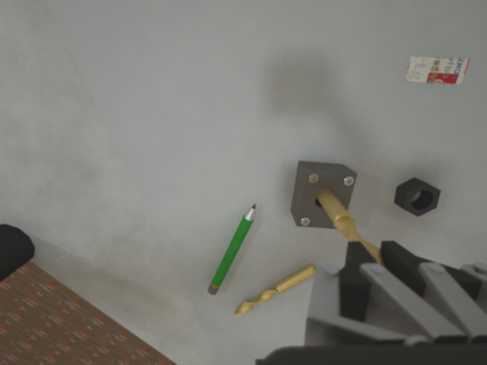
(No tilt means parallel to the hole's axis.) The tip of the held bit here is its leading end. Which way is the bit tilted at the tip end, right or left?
Right
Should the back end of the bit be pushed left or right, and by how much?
Right, 2°
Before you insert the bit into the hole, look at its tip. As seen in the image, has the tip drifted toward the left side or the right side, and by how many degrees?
The right side, 2 degrees
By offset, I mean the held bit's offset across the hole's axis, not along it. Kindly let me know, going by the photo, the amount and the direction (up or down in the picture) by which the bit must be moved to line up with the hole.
Down, 6.3 mm
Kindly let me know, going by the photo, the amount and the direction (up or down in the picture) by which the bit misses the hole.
Up, 6.3 mm
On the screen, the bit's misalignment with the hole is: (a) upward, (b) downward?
(a) upward
